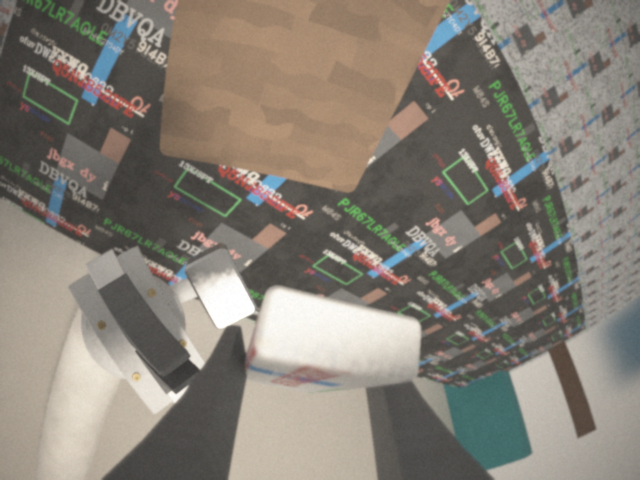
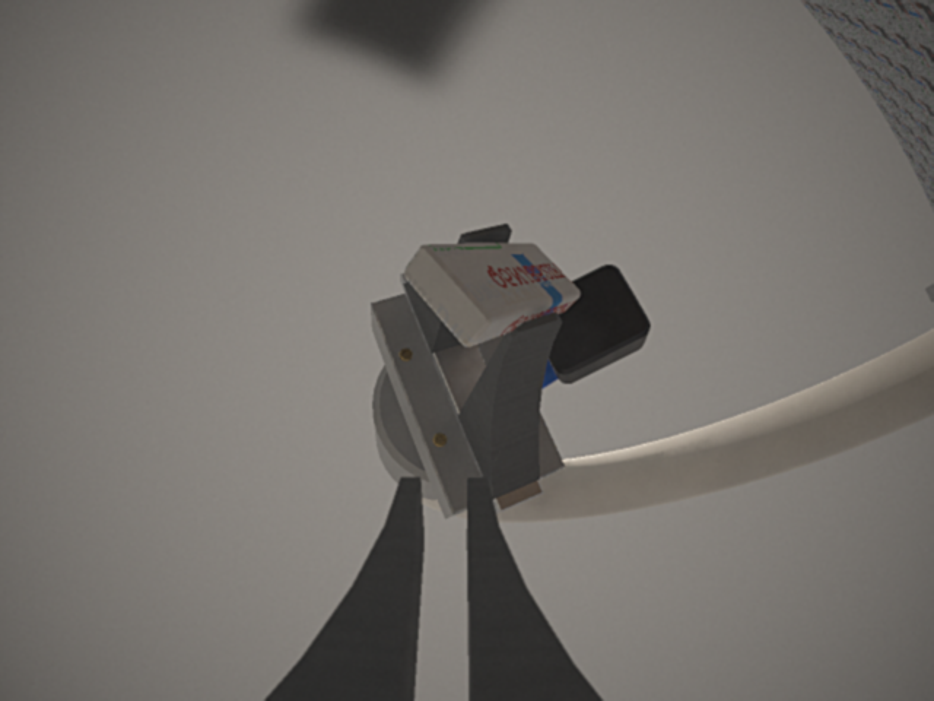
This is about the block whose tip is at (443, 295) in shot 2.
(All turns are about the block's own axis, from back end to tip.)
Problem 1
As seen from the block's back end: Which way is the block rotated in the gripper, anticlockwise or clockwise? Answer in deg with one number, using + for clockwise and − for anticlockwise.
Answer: 10
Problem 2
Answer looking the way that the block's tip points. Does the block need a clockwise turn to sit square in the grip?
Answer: no
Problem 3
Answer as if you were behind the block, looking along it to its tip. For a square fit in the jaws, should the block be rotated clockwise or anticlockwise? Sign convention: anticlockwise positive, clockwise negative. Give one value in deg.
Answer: 10
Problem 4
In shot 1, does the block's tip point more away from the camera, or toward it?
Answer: away
